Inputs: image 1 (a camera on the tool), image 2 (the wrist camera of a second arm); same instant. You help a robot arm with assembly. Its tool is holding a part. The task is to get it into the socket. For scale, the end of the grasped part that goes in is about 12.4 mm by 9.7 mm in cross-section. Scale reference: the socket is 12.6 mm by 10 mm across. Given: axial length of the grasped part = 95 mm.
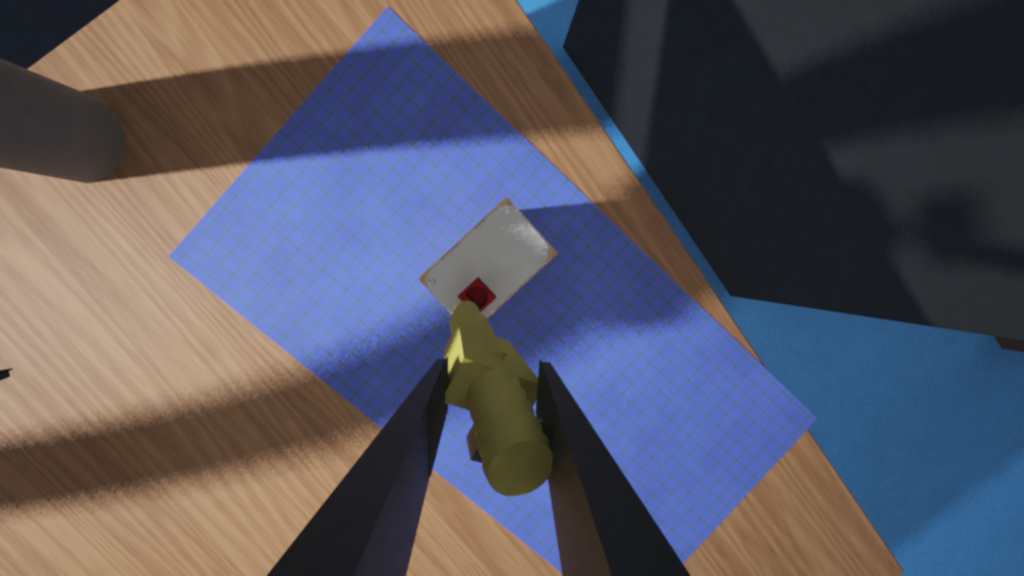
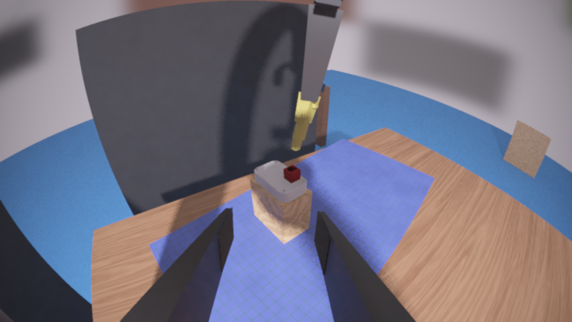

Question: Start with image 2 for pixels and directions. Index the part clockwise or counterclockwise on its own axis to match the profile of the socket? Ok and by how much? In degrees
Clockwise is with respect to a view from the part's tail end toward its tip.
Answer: 21° clockwise
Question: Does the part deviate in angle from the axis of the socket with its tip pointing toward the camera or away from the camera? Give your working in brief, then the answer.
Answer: If it were straight, the part would be seen about 61° from end-on
It's seen about 73° from end-on
Its tail end leans 73 - 61 = 12° away from the camera, so its tip points toward the camera
Final answer: toward
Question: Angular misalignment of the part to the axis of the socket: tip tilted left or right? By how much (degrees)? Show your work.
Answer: Tip at [295, 149]
50 mm back along its center line: [306, 107]
If it were straight, that would be at [296, 108]
The difference has a component of 10.9 px right
At about 0.92 px/mm, that's 10.9 / 0.92 = 11.8 mm
Its tail end leans asin(11.8 / 50) = 14° that way, so its tip points left
Final answer: 14° left
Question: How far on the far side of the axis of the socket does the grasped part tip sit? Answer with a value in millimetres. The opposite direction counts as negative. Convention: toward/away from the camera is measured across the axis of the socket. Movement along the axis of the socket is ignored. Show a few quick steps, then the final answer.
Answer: Tip at [295, 149], socket at [292, 169]
Gap along the axis ≈ 30.8 mm
Pushed straight in, it lands at [295, 170]
Its miss has a component of 1.9 px toward the camera
Scale that way ≈ 0.45 px/mm
Offset = 1.9 / 0.45 = 4.2 mm
Final answer: -4.2
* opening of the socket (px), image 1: [476, 297]
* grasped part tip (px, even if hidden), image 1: [465, 312]
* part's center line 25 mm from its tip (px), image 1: [473, 335]
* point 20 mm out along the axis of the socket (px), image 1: [475, 301]
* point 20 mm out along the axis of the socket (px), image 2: [292, 155]
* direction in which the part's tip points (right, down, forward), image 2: [-0.24, 0.90, 0.37]
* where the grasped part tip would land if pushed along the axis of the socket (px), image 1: [469, 304]
